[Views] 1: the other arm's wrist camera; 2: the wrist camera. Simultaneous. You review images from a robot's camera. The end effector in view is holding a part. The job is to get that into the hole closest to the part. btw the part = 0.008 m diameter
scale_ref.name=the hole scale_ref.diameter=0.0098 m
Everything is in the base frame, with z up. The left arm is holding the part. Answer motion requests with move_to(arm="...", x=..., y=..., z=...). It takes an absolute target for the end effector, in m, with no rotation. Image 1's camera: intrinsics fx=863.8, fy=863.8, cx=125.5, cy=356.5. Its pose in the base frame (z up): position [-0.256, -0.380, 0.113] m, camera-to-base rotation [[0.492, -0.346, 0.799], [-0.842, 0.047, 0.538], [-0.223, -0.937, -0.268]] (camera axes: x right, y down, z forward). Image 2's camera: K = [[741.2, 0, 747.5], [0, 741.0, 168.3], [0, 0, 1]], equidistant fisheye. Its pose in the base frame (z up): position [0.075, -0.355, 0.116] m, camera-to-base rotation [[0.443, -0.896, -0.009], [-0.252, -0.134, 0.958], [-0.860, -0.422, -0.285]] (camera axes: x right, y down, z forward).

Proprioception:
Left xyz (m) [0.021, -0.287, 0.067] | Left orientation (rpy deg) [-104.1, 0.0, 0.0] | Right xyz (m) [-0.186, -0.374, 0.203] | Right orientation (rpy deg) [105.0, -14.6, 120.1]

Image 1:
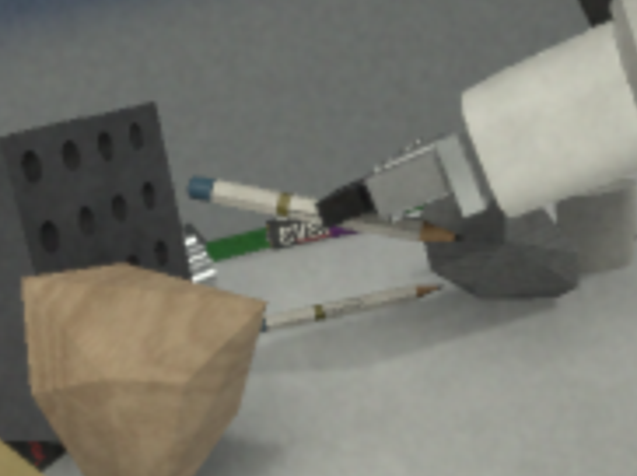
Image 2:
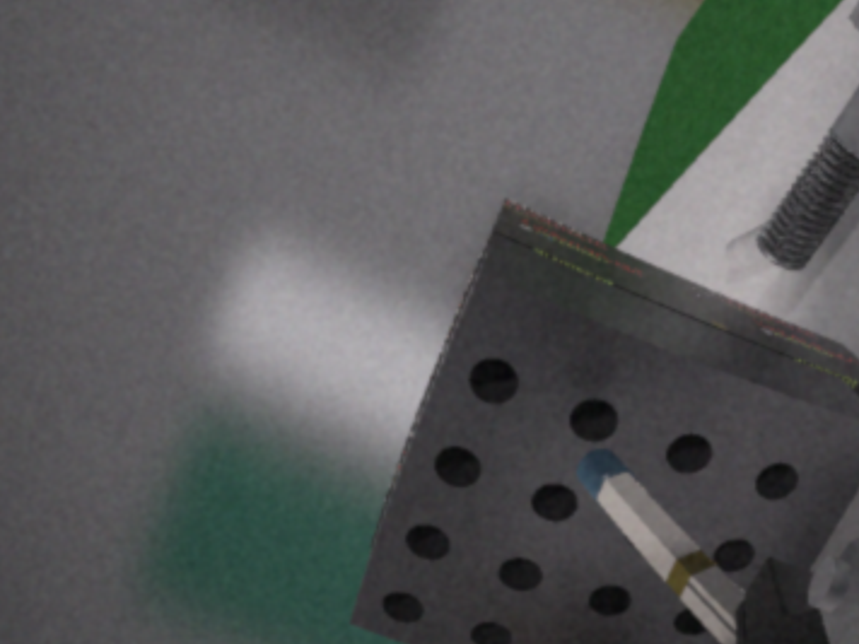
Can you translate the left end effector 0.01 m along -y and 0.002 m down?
move_to(arm="left", x=0.021, y=-0.297, z=0.065)
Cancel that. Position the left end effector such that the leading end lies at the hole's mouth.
move_to(arm="left", x=0.021, y=-0.270, z=0.066)
